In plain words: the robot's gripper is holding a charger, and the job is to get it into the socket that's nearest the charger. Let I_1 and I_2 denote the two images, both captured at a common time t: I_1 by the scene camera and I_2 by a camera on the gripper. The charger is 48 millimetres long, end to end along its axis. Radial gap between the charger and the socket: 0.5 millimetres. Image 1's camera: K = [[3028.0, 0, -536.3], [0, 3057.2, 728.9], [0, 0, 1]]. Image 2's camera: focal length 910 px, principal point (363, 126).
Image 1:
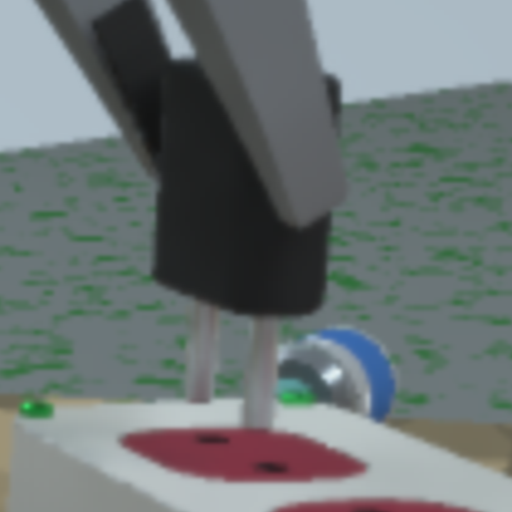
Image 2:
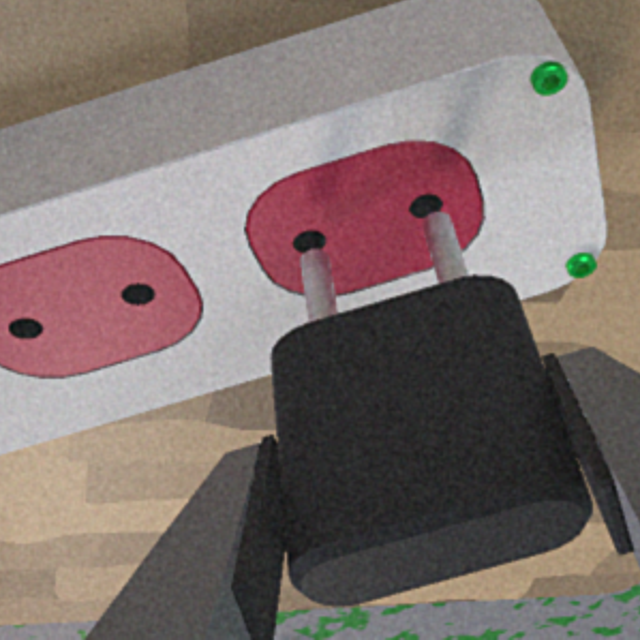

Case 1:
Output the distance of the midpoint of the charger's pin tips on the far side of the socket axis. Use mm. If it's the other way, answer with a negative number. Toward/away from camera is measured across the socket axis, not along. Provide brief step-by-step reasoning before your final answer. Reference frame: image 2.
Image 2: leading end at (375, 238), socket at (367, 224)
Image 1: leading end at (226, 415), socket at (240, 453)
Let g be the gap along the axis, d the offset away from image 2's camera, and s the offset to the right in image 2
s ≈ 0.6 mm
In image 2 it looks 2.3 mm out along the axis: 0.72 g + 0.69 d = 2.3
In image 1 it looks -2.3 mm across the axis (right is positive): 0.94 d - 0.34 s = -2.3
Solving: g = 5.3 mm, d = -2.2 mm
So: -2.2

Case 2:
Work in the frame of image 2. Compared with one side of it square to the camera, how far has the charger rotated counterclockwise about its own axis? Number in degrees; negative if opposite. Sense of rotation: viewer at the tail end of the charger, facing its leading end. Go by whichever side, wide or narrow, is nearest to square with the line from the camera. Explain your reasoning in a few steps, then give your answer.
Across its leading end, its midline runs from (301, 260) to (449, 216)
Square to the camera, that would run from (299, 255) to (450, 221)
So it's rolled about 6° counterclockwise
So: 6
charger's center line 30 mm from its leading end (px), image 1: (242, 200)
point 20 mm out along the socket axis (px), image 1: (252, 311)
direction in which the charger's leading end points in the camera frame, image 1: [0.00, 0.95, 0.30]
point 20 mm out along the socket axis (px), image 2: (390, 326)
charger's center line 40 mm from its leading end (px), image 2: (429, 487)
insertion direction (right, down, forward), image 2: [-0.15, -0.63, 0.76]
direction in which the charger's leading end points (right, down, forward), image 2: [-0.15, -0.63, 0.77]
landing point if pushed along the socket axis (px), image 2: (369, 213)
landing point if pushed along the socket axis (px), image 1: (224, 452)

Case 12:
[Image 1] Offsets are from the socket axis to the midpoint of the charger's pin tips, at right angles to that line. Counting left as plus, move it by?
-2.3 mm

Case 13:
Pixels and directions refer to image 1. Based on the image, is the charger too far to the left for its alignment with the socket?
Yes
